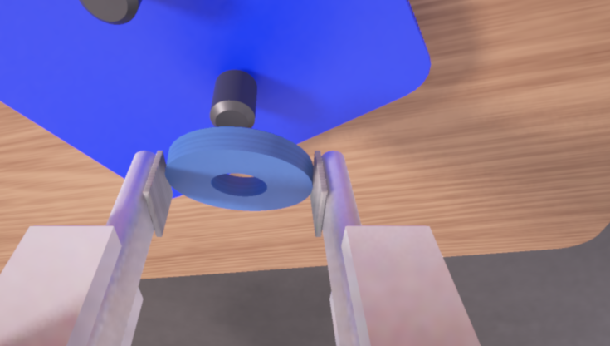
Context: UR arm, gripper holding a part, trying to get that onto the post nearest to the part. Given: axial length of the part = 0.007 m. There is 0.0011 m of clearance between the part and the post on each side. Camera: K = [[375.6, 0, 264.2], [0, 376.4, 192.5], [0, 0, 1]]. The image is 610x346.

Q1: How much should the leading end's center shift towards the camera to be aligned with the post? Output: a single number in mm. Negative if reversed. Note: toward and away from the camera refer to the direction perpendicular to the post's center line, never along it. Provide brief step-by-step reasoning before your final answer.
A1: Leading end at [241, 165], post at [231, 122]
Gap along the axis ≈ 13.6 mm
Pushed straight on, it lands at [244, 132]
Its miss has a component of 7.7 px further from the camera
Scale that way ≈ 2.29 px/mm
Offset = 7.7 / 2.29 = 3.4 mm
Answer: 3.4
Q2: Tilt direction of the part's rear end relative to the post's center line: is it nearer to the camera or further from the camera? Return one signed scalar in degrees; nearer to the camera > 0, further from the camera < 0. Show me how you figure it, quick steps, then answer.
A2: If it were straight, the part would be seen about 50° from end-on
It's seen about 64° from end-on
Its rear end leans 64 - 50 = 14° further from the camera, so its leading end points nearer to the camera
Answer: -14
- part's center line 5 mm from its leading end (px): [239, 180]
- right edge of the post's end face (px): [248, 124]
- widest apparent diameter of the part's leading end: 145 px
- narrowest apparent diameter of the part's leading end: 65 px
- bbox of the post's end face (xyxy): [215, 110, 248, 134]
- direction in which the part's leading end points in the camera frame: [0.07, -0.92, 0.38]
